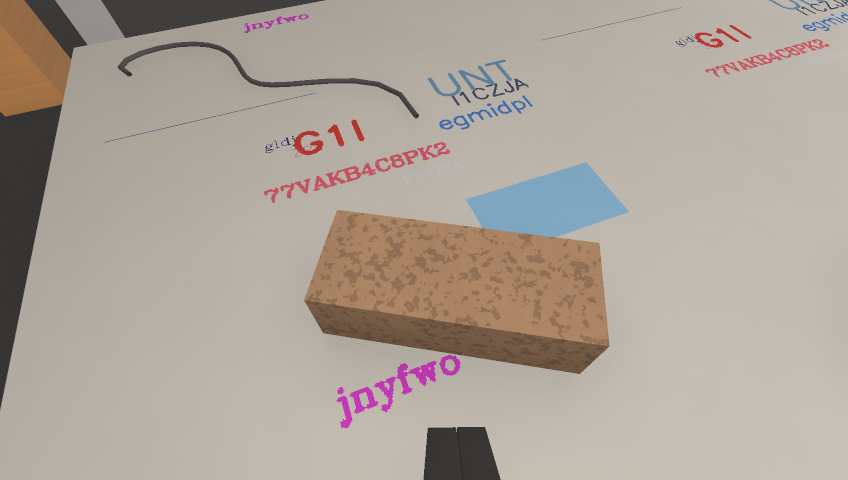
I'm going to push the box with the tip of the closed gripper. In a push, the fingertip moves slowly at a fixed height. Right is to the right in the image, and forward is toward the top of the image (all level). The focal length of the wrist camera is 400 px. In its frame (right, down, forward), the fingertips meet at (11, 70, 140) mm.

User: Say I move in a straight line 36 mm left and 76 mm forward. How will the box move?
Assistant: It slides, and turns clockwise by about 25° (seen from above).

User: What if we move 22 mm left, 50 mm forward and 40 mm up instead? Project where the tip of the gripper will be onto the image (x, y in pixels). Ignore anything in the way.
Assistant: (391, 259)

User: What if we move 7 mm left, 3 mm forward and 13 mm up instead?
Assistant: (437, 423)

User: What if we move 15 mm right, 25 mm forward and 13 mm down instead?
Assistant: (488, 379)
